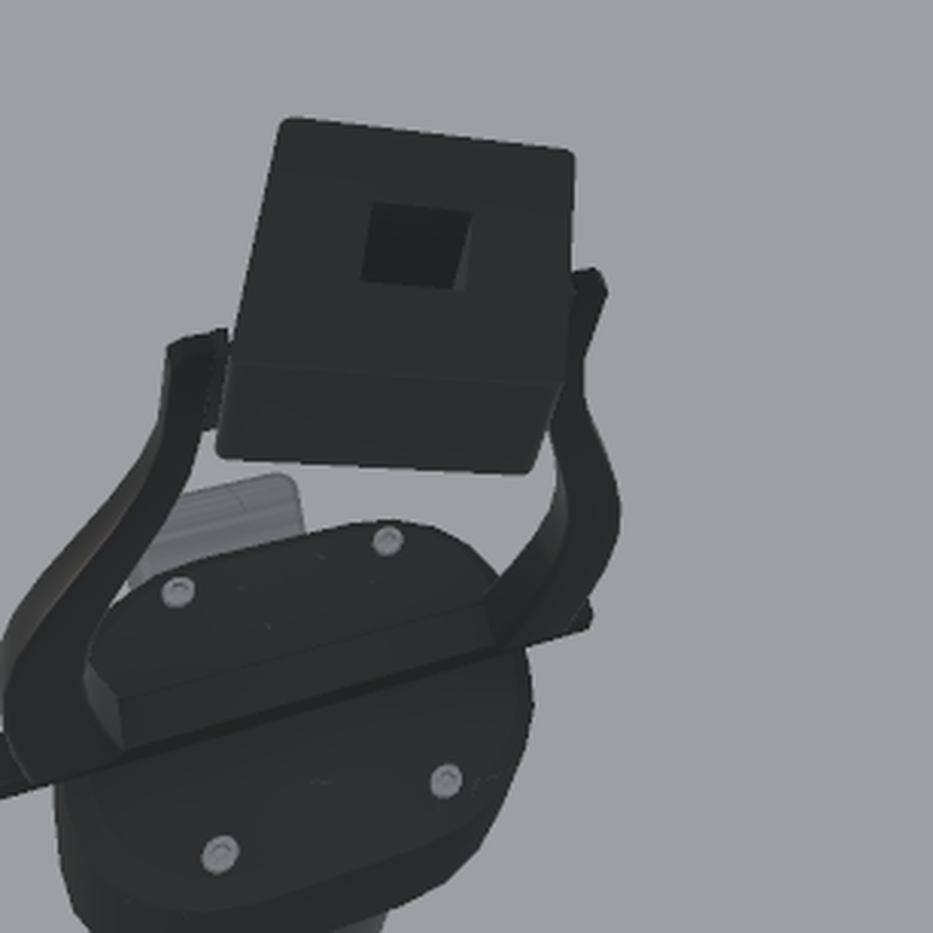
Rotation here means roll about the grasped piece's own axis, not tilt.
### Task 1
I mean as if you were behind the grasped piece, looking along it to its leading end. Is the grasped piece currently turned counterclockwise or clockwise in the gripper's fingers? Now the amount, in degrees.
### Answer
Counterclockwise, 18.3°
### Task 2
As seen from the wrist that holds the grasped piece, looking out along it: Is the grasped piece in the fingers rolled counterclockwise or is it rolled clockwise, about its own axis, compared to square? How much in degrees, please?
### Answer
Counterclockwise, 18.3°
